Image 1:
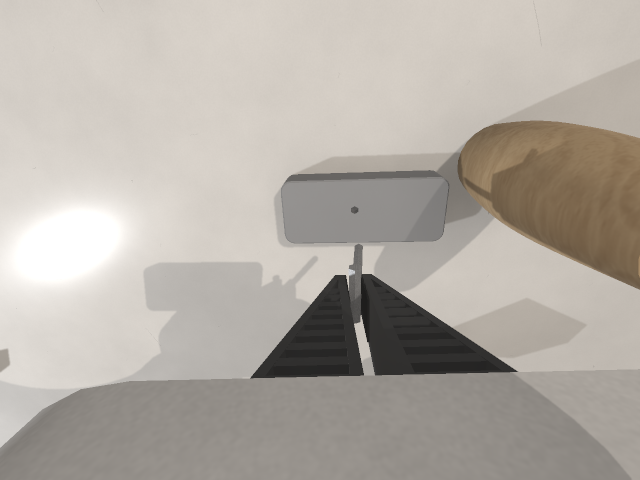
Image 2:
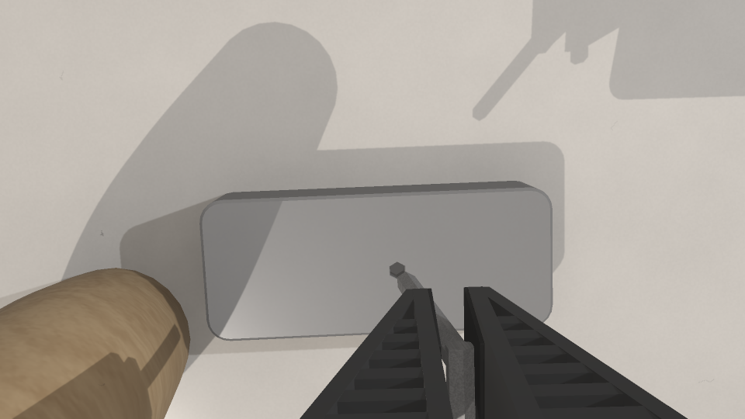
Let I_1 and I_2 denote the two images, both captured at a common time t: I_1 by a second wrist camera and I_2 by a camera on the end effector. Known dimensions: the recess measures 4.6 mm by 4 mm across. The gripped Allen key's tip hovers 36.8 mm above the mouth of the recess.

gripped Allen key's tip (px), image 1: (358, 247)
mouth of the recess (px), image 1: (354, 210)
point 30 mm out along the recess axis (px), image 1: (357, 229)
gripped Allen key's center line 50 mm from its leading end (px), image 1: (354, 314)
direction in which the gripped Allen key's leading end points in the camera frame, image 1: [0.14, -0.41, 0.90]
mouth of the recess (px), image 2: (397, 270)
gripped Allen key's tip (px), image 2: (406, 281)
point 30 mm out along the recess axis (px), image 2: (405, 300)
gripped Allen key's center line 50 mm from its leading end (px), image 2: (460, 360)
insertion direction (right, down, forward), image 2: [-0.03, -0.14, 0.99]
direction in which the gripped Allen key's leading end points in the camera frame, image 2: [-0.11, -0.12, 0.99]
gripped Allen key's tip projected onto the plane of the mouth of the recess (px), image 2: (395, 247)
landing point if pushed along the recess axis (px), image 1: (355, 220)
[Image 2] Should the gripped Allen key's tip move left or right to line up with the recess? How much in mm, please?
0 mm
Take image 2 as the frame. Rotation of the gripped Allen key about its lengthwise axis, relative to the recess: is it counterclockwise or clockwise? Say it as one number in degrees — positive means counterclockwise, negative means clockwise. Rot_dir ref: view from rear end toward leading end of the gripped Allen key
0
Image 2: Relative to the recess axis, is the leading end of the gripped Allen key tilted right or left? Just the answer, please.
left
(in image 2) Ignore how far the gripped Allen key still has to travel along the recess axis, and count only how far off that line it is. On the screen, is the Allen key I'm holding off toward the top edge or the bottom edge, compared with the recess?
top
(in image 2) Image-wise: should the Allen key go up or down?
Down
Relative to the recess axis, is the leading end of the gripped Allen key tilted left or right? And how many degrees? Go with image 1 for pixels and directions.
right, 5°
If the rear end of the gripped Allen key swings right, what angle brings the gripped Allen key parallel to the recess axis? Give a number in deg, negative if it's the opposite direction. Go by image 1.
5
